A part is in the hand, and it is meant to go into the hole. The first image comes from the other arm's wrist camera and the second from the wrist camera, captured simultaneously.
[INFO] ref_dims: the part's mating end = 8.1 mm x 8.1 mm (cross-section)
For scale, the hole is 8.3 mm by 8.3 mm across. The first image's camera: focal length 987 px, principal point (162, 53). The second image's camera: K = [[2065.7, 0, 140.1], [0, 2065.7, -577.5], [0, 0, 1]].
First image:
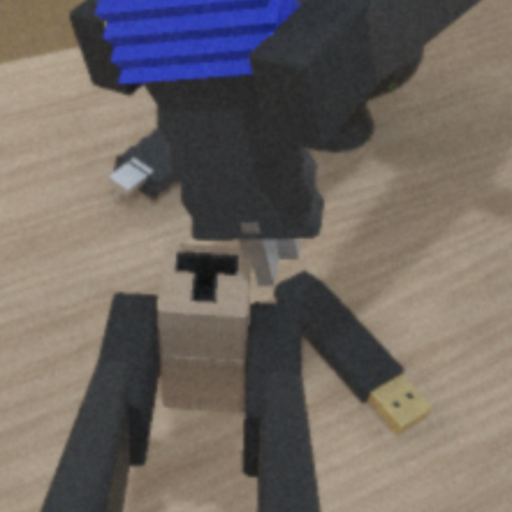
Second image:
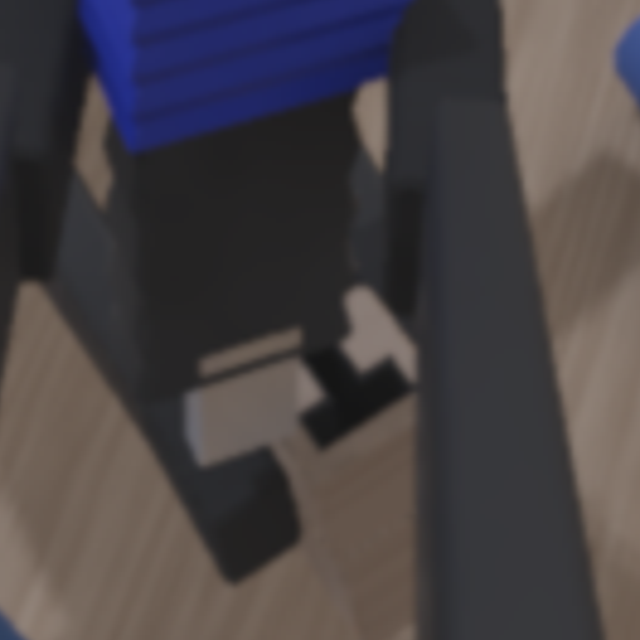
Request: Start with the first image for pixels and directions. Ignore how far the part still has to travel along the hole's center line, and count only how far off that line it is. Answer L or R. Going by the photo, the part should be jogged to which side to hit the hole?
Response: L
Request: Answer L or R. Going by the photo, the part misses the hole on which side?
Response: R
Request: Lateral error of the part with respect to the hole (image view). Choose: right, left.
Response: Right
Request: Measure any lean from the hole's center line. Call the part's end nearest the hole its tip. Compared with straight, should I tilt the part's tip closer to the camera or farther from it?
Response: Farther from the camera.
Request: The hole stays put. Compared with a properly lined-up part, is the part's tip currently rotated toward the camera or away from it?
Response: The tip is rotated 3° toward the camera.
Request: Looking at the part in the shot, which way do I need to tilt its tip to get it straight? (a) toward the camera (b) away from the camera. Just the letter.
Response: b
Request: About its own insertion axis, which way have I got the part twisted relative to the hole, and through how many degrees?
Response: Clockwise, through 6 degrees.
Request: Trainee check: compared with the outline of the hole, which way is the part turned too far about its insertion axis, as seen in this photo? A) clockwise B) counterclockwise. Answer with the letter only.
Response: A
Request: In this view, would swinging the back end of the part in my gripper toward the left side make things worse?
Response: Yes
